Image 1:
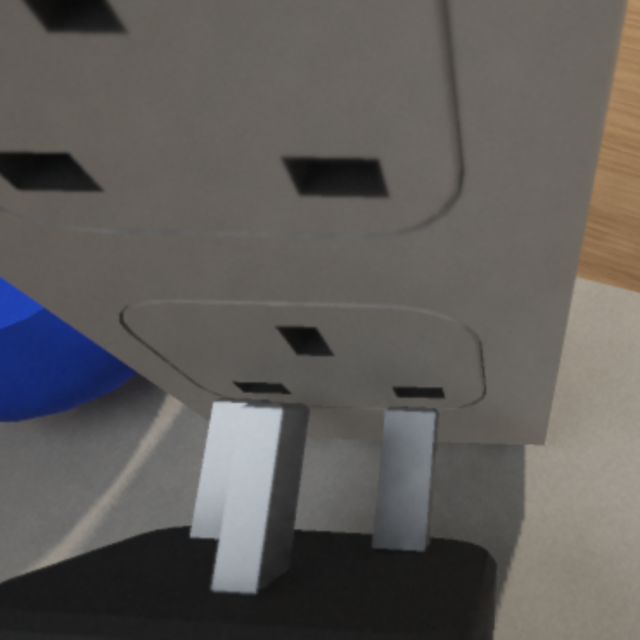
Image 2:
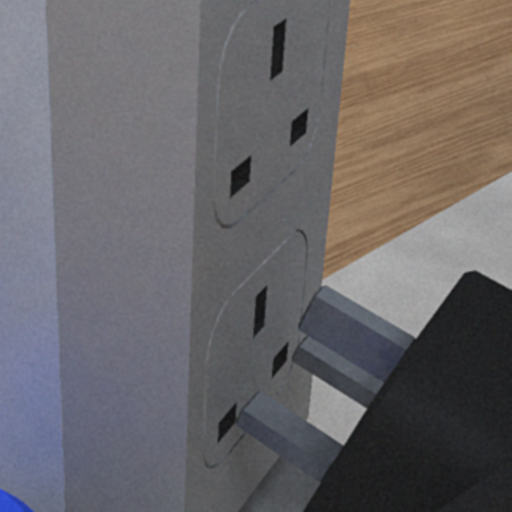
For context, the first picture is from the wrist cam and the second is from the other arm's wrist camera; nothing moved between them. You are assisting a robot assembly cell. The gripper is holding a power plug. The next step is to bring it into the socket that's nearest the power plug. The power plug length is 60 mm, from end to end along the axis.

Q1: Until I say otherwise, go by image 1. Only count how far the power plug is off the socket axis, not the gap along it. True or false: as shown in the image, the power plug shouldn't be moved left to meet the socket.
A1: True
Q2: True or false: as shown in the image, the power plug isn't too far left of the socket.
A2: False
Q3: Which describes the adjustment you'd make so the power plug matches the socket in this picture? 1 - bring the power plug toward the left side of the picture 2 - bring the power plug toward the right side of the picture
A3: 2
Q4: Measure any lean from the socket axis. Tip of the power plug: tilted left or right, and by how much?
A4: Left by 5°
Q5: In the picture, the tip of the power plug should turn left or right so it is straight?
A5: right
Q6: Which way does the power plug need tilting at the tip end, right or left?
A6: Right
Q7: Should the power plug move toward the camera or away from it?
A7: away
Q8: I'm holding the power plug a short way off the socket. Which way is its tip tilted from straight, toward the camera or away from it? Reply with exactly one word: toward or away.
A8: toward
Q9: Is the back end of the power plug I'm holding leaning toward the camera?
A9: No.
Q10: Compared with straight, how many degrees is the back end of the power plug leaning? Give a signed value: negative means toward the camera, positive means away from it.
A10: +17°
